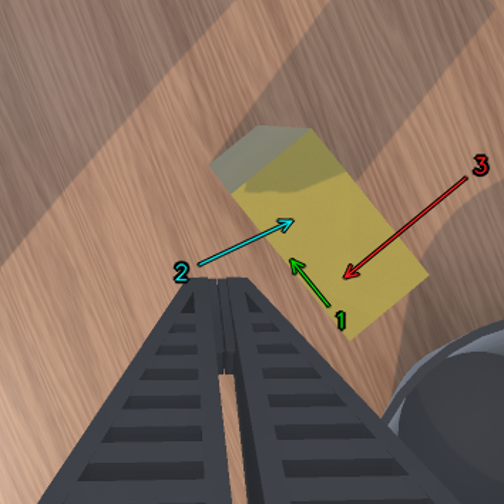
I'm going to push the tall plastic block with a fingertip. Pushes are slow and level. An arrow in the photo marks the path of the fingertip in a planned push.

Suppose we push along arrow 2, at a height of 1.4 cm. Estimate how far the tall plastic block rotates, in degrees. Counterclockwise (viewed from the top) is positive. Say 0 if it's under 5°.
38
